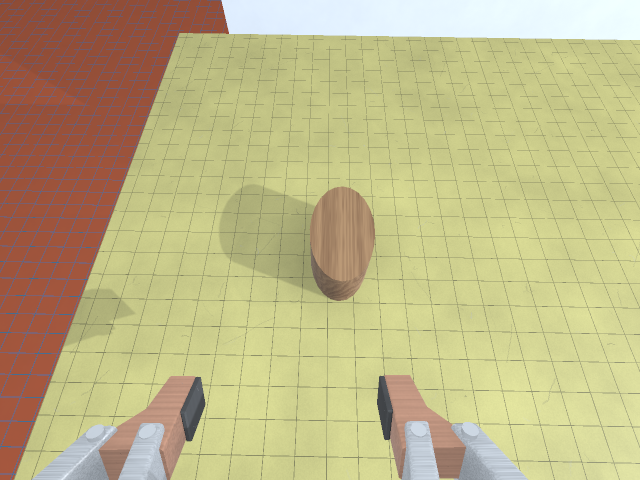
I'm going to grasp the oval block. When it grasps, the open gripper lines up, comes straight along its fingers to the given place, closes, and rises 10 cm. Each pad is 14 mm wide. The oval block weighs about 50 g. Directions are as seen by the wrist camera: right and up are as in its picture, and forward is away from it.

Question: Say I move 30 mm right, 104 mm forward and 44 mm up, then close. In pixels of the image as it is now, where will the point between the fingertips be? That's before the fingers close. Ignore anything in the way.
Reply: [347, 256]

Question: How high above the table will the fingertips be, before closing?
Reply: 14 mm

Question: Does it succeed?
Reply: Yes.

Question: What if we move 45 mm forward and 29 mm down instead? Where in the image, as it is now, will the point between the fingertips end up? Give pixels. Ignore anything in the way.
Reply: [298, 406]

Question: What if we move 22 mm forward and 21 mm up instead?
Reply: [295, 319]
